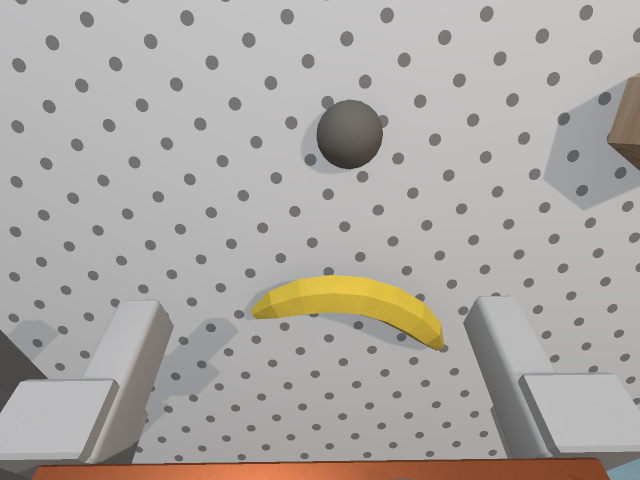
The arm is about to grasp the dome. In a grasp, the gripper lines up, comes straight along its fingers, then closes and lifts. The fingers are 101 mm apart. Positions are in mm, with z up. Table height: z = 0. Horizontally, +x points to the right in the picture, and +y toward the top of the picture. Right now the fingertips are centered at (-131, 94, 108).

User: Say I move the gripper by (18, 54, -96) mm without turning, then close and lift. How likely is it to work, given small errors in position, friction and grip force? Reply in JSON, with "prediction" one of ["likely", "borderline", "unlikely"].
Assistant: {"prediction": "borderline"}

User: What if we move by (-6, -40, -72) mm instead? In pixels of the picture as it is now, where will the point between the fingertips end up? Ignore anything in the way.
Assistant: (308, 305)
